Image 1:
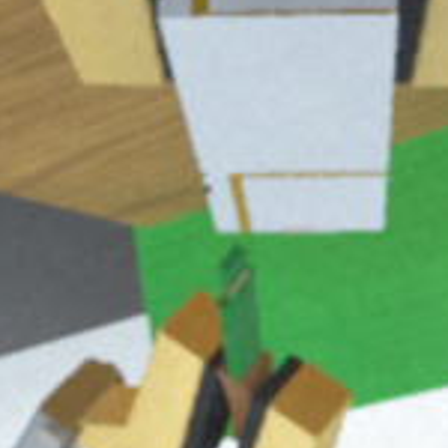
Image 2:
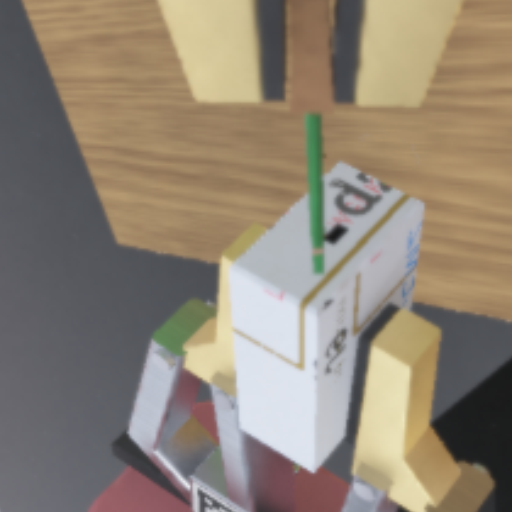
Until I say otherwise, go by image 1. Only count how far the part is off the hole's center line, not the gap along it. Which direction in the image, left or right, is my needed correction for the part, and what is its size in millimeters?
Right, 8.8 mm
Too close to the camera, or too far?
Too close.
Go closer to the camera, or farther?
Farther.
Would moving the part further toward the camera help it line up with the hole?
No
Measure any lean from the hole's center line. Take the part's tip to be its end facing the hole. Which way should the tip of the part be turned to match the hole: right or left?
Left
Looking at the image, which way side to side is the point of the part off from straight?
Right
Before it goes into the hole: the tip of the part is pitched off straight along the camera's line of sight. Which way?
Away from the lens
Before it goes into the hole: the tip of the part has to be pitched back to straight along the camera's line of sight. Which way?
Toward the lens
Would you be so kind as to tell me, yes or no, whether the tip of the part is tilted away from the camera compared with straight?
Yes
